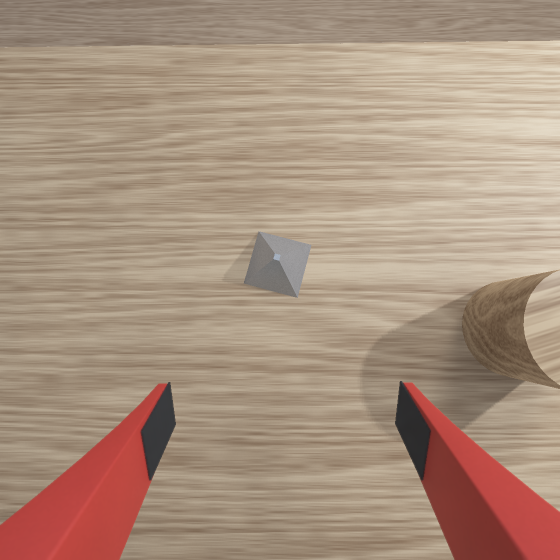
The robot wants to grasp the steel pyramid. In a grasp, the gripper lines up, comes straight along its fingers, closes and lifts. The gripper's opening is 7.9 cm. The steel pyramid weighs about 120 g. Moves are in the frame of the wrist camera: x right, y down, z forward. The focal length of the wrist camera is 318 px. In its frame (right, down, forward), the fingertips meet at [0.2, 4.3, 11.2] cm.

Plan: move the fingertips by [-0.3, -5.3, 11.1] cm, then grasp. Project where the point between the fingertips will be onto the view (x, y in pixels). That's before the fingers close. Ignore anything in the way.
[278, 265]

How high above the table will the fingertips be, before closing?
0.9 cm

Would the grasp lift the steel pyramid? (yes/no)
no
